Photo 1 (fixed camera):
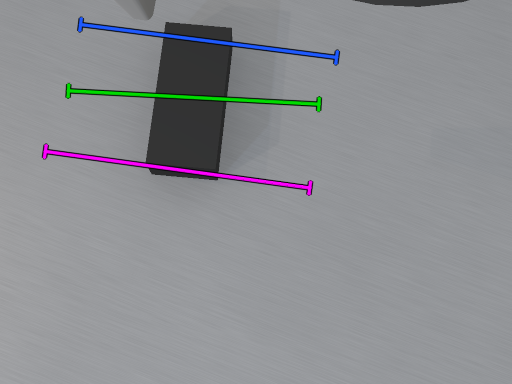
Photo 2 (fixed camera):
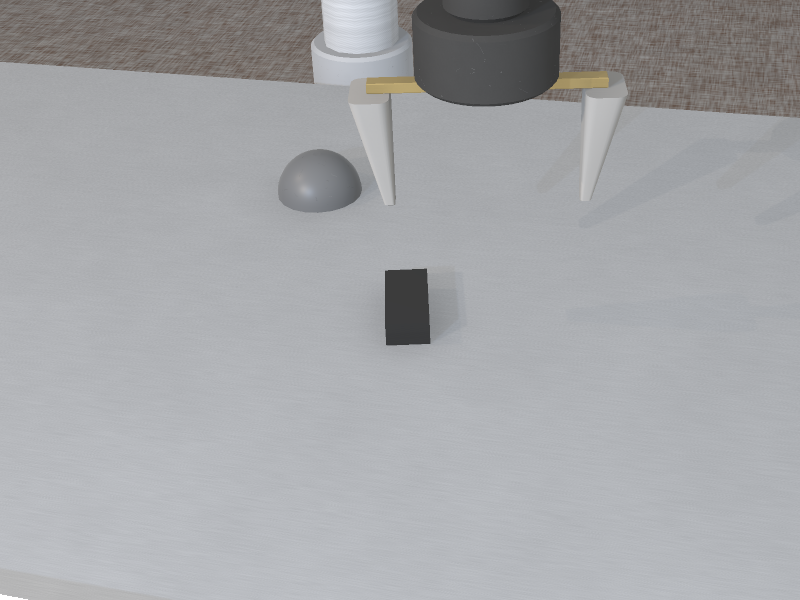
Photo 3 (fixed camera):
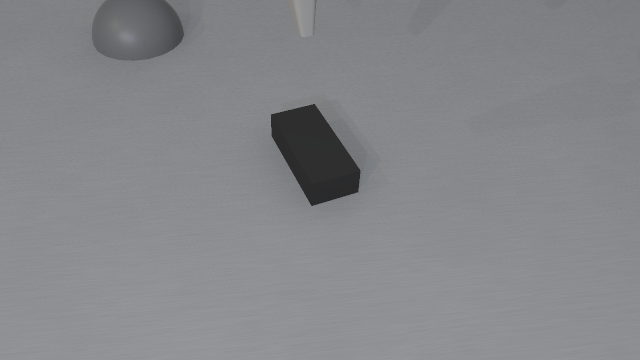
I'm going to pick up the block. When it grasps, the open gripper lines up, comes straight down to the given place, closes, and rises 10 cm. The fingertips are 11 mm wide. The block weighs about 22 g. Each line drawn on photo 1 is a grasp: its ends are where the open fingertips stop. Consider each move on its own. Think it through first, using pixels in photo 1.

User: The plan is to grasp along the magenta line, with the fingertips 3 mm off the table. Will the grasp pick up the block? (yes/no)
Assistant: Open fingertips: (45, 151) and (309, 187)
Way in: clear.
The fingers overlap it by 13 mm from their tips.
Width at the pads: 26 mm
Once gripped, the pads press on it head-on.
Weight: about 22 g
Center of mass: (191, 101), 28 mm horizontally from the middle of where it's gripped
The pads can hold that.
Answer: yes

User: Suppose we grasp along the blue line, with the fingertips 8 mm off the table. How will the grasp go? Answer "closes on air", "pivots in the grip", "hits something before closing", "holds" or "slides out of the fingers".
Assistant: Open fingertips: (80, 24) and (336, 57)
Way in: clear.
The fingers overlap it by 8 mm from their tips.
Width at the pads: 26 mm
Once gripped, the pads press on it head-on.
Weight: about 22 g
Center of mass: (191, 101), 27 mm horizontally from the middle of where it's gripped
The pads can hold that.
Answer: holds
